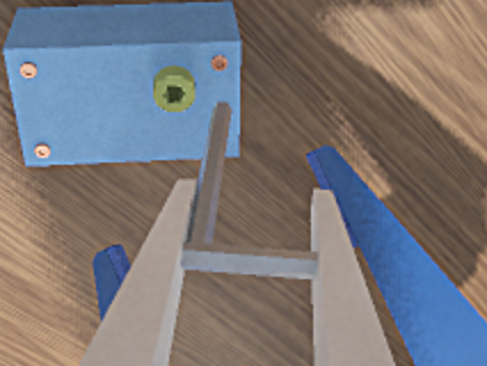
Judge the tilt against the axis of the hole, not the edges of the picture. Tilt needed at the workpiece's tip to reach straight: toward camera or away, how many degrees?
Toward, 6°

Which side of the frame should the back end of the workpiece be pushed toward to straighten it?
Right

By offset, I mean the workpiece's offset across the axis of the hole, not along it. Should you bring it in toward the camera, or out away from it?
Out away from it

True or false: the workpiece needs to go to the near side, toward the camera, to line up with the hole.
False

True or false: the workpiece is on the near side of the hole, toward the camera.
True

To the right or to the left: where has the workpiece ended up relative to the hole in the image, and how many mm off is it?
To the right, 11 mm

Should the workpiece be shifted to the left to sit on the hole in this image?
Yes

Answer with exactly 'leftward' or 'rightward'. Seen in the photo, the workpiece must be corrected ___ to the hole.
leftward
